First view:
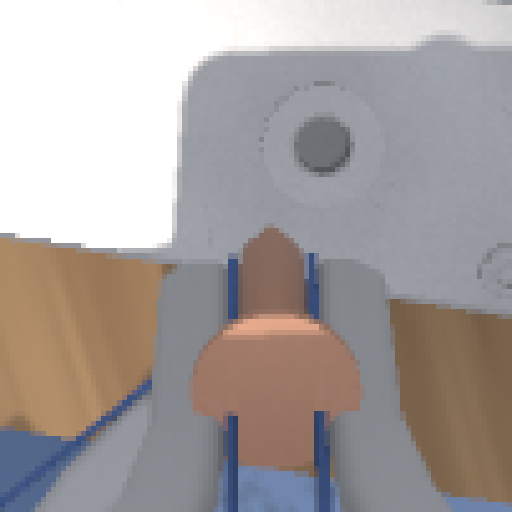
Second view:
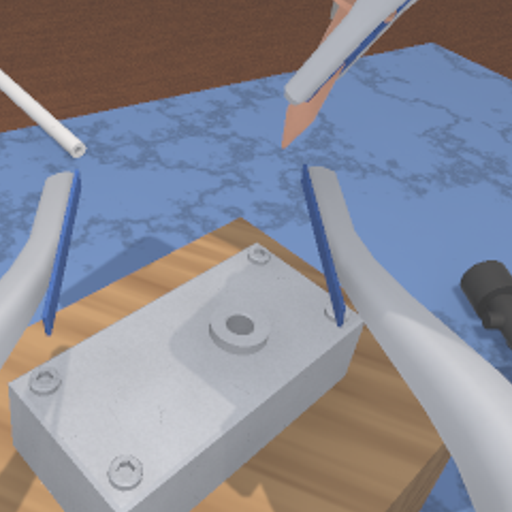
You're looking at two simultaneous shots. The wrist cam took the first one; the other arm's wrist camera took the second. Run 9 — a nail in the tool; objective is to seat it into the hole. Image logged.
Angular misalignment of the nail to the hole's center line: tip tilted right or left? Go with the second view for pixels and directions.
left

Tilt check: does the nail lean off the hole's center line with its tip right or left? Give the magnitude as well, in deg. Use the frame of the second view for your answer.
12.9° left

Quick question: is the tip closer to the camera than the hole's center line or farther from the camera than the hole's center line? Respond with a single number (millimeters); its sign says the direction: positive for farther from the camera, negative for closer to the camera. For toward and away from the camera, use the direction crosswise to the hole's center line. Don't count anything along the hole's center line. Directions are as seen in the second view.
-7.5

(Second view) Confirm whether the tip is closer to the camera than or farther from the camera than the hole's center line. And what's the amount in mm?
7.5 mm closer
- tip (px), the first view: (270, 229)
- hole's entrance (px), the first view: (323, 146)
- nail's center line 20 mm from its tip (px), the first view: (273, 326)
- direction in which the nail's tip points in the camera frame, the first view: [-0.04, -0.40, 0.92]
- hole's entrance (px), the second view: (240, 323)
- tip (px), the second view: (283, 147)
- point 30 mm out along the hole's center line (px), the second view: (261, 224)
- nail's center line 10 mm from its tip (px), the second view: (305, 104)
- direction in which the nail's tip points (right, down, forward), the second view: [-0.32, 0.69, 0.65]
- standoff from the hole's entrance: 53.8 mm
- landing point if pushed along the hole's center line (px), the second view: (239, 347)
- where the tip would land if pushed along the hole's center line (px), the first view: (269, 180)

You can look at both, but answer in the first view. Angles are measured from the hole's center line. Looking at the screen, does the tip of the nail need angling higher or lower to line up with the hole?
Lower

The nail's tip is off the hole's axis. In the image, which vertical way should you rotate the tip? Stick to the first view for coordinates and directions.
Down
